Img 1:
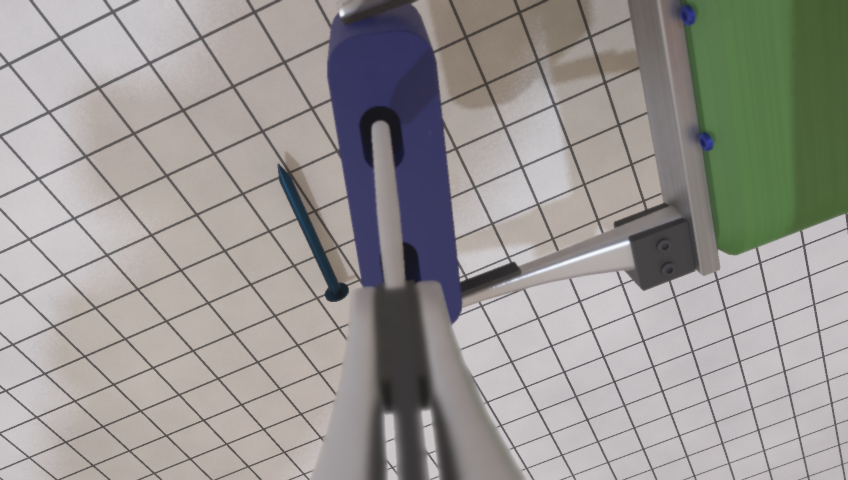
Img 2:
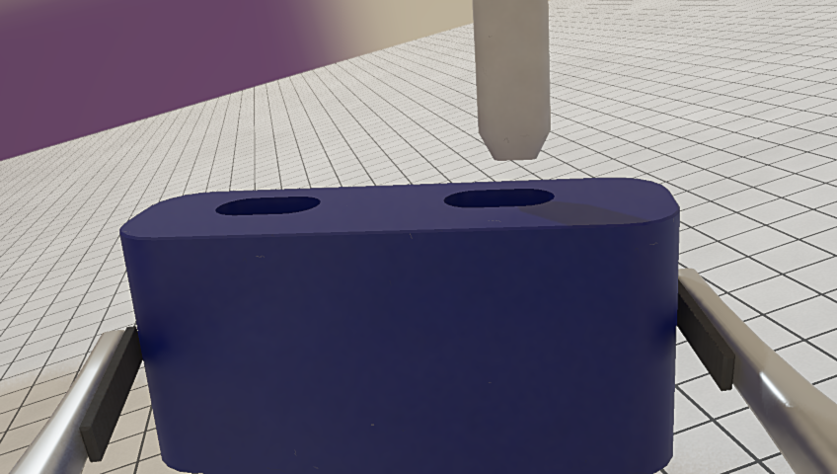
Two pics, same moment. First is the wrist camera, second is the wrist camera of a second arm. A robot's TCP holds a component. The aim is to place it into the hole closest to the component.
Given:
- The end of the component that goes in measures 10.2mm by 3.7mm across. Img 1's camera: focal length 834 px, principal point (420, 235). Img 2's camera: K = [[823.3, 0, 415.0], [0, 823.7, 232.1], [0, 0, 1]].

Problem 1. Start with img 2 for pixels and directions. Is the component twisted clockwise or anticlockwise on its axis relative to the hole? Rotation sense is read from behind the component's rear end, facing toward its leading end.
Clockwise
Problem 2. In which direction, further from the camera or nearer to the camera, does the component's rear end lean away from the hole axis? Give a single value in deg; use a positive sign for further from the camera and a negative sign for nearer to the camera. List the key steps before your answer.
Leading end at (515, 158)
10 mm back along its center line: (512, 88)
If it were straight, that would be at (512, 88)
The difference has a component of 0.0 px nearer to the camera
At about 1.04 px/mm, that's 0.0 / 1.04 = 0.0 mm
Its rear end leans asin(0.0 / 10) = 0° that way
Answer: 0
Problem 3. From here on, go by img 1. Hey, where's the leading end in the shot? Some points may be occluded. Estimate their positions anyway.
(381, 137)
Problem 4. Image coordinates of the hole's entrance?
(382, 139)
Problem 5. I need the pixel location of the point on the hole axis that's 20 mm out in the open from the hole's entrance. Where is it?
(385, 171)
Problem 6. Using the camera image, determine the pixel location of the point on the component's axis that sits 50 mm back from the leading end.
(390, 236)
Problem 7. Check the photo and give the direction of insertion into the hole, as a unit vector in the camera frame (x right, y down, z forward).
[-0.07, -0.44, 0.89]
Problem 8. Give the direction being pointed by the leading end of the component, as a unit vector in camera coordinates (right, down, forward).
[-0.07, -0.44, 0.89]
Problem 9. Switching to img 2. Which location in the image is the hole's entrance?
(498, 197)
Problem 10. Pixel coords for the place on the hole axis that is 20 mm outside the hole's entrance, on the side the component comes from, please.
(493, 58)
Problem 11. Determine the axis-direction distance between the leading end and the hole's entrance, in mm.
5.7 mm
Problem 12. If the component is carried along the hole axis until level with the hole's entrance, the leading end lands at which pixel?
(516, 197)
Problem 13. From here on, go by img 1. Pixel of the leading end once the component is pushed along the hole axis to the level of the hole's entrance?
(380, 128)
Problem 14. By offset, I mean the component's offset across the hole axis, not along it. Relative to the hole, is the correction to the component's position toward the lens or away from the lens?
Away from the lens
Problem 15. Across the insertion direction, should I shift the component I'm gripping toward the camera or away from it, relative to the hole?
I should shift it away from the camera.
